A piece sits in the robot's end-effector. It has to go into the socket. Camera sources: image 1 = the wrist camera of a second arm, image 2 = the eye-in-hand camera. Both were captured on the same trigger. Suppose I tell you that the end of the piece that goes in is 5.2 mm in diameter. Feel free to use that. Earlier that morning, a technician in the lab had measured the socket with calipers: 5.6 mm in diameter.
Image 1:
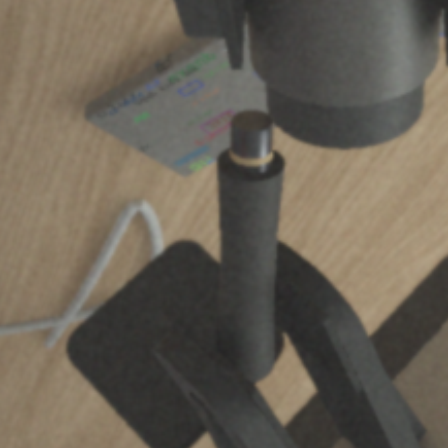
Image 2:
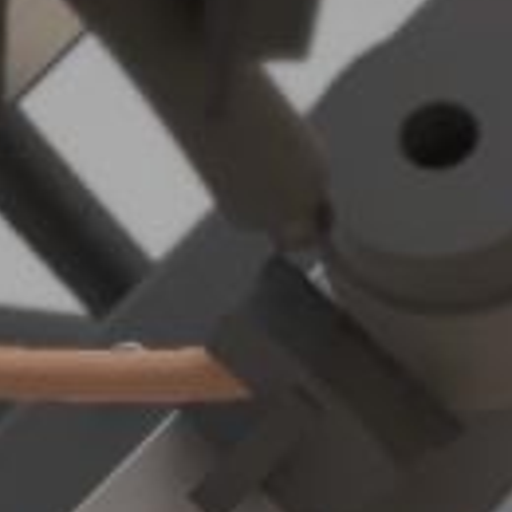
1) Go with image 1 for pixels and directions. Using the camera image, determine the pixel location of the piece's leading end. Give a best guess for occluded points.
[252, 120]
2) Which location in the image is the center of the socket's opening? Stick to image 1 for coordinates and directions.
[345, 100]
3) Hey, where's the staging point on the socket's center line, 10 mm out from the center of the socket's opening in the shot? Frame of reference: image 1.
[346, 162]
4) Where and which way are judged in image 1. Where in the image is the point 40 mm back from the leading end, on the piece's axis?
[244, 361]
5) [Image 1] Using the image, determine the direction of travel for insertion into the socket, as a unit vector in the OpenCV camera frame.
[0.01, -0.80, -0.60]
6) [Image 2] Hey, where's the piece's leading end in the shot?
[301, 219]
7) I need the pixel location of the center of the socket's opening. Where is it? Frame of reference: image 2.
[438, 135]
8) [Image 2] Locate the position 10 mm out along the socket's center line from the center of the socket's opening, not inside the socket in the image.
[417, 58]
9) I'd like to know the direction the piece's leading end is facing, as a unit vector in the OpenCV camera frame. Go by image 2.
[0.43, 0.46, 0.78]
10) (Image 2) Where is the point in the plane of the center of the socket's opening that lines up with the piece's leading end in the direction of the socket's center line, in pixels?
[304, 226]
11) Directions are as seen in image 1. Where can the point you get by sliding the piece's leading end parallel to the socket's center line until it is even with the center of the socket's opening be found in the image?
[251, 113]
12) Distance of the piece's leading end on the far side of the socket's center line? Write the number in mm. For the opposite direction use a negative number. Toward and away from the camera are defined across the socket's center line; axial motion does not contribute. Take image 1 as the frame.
-2
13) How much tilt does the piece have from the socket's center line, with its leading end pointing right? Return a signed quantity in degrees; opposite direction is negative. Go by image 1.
5.4
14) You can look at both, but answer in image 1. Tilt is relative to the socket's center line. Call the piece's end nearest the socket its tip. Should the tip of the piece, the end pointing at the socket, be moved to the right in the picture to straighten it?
No
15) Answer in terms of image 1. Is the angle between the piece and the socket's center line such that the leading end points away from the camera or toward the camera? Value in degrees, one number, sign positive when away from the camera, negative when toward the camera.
6.1
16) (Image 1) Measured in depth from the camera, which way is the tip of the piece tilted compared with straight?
Away from the camera
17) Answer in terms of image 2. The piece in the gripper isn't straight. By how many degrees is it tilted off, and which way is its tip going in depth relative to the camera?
2.9°, tip toward the camera
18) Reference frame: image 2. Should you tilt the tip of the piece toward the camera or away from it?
away
